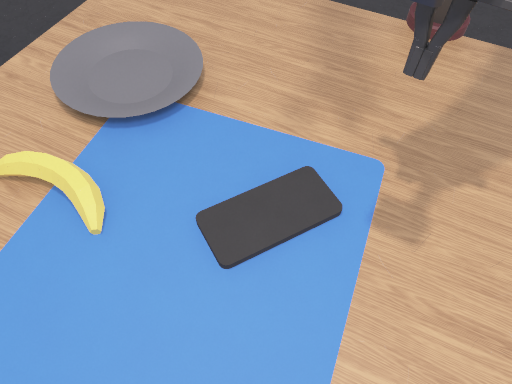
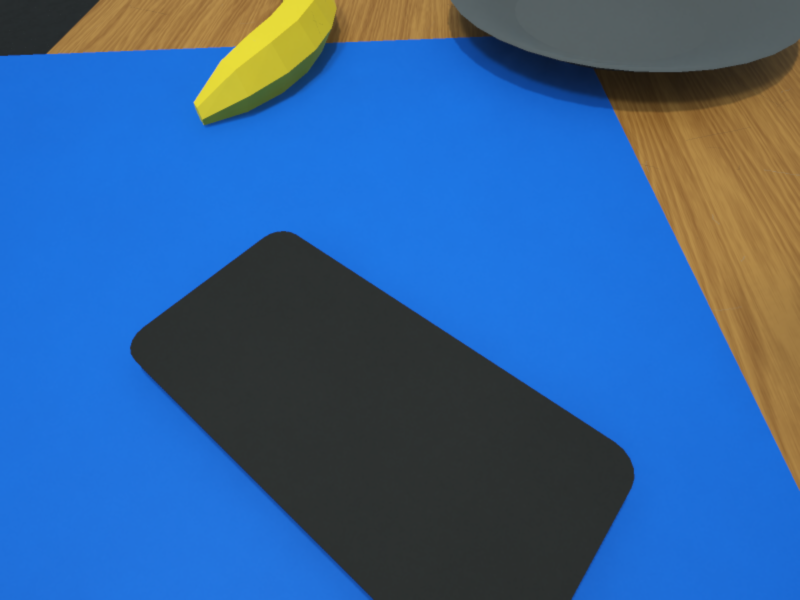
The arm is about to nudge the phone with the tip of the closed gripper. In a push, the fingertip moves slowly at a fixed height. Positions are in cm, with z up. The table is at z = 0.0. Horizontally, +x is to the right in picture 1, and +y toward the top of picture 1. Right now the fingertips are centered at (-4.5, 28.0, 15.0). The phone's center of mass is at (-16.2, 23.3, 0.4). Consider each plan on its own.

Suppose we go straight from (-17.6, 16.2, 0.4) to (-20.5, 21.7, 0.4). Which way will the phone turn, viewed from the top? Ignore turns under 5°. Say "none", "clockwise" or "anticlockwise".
clockwise

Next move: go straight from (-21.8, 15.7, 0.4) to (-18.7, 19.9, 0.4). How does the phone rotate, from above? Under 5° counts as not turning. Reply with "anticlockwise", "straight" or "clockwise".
straight

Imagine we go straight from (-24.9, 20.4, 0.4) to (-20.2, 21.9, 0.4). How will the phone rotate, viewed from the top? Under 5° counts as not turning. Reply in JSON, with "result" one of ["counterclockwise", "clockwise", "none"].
{"result": "none"}

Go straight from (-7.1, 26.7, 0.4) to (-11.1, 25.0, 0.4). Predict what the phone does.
It slides along with almost no turn.

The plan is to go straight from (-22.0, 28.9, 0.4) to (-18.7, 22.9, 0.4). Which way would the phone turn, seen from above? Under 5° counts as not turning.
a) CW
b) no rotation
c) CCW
c

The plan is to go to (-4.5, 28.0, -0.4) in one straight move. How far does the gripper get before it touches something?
About 14.9 cm
